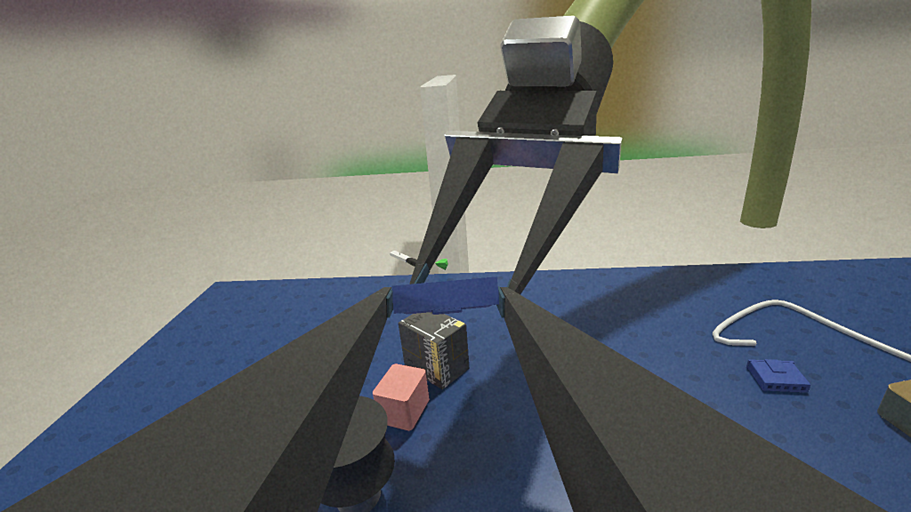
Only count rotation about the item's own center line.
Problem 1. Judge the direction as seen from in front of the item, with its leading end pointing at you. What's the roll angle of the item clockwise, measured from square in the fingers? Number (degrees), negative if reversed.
+5
